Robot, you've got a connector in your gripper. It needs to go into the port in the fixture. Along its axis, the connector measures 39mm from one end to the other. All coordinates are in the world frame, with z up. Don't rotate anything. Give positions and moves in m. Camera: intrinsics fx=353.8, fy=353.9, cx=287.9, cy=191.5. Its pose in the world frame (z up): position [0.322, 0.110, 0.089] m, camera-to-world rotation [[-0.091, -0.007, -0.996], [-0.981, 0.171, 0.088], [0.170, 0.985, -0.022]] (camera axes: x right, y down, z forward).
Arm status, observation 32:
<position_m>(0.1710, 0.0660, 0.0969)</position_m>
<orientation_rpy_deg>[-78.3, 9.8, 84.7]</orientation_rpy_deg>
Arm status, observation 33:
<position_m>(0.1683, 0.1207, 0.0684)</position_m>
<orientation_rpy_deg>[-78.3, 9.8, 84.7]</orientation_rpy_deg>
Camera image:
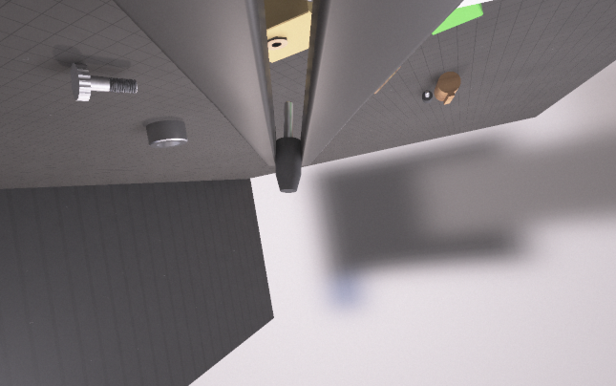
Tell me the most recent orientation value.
[-78.3, 9.8, 84.7]
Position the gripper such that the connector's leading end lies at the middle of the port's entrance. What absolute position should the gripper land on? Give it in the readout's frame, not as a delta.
(0.1706, 0.1214, 0.0434)
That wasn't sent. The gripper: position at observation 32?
(0.1710, 0.0660, 0.0969)
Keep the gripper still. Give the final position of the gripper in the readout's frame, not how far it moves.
(0.1683, 0.1207, 0.0684)
